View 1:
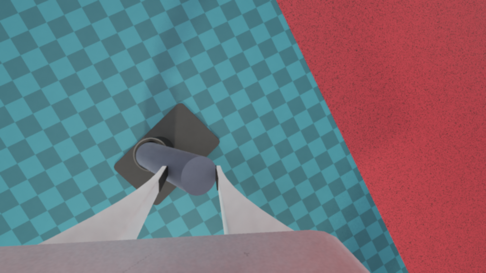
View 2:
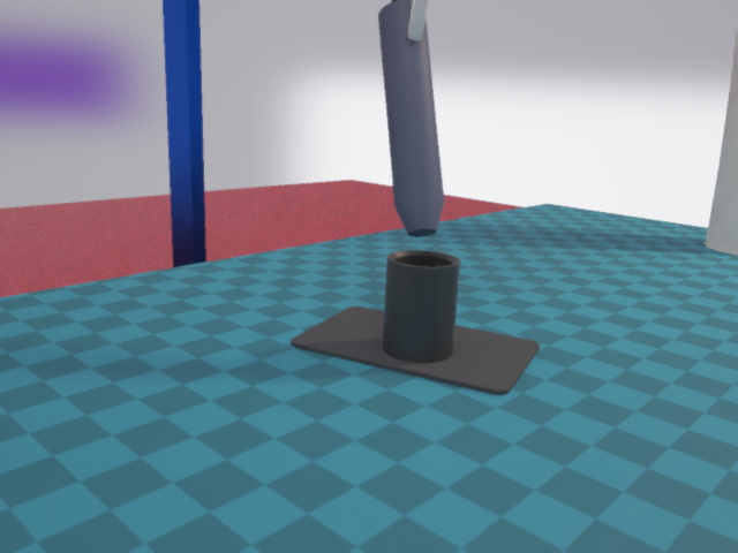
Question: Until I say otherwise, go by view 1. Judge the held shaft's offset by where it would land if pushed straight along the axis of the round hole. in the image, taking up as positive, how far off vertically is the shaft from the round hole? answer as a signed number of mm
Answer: +3.0 mm

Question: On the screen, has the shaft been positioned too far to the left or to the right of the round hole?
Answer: It has been positioned too far to the left.

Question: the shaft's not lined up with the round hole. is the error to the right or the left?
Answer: to the left

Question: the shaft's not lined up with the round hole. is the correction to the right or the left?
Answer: to the right

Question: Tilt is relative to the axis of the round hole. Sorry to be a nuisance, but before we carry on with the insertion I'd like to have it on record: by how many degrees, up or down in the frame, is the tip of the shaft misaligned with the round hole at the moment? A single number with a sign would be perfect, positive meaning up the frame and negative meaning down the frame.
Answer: +3°

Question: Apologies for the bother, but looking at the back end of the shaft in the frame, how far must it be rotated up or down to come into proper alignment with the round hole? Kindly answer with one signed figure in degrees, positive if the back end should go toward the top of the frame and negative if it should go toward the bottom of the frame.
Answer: +3°

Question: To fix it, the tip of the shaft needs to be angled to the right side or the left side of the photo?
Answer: It needs to be angled to the right side.

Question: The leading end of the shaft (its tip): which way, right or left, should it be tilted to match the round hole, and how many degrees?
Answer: Right, 28°
